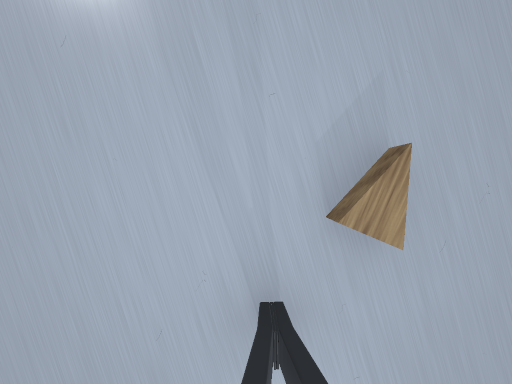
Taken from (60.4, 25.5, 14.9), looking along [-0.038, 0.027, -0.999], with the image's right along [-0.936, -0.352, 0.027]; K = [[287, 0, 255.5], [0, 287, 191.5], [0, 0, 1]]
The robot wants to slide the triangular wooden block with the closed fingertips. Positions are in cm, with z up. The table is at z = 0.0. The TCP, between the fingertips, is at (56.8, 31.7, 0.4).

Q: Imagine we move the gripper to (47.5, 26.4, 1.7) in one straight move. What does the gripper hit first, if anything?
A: Nothing
